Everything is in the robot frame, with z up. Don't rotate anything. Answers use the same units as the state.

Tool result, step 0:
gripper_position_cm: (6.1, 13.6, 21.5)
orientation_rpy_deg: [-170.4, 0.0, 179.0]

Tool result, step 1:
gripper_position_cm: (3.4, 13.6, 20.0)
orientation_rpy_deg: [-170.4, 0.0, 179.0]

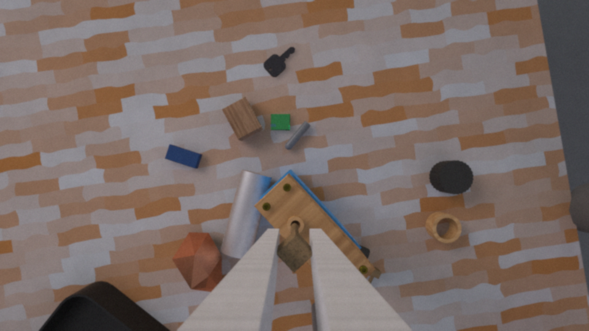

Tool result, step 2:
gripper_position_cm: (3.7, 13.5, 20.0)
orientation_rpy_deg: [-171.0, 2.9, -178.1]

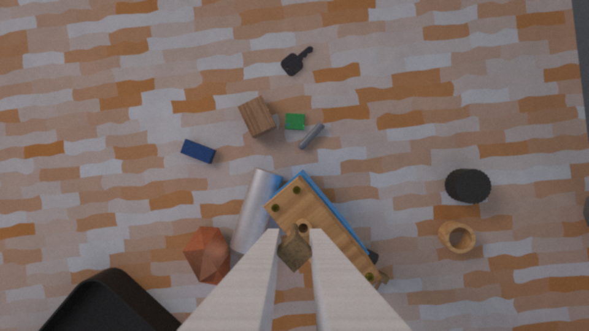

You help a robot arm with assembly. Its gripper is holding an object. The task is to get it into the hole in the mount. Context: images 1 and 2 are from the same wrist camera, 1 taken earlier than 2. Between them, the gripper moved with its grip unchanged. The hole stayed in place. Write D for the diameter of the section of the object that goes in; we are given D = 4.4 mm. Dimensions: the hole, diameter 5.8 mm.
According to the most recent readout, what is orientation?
[-171.0, 2.9, -178.1]
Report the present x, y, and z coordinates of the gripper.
(3.7, 13.5, 20.0)
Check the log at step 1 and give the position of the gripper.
(3.4, 13.6, 20.0)
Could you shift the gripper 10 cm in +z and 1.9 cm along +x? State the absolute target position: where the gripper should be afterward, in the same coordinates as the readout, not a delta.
(5.6, 13.5, 30.0)
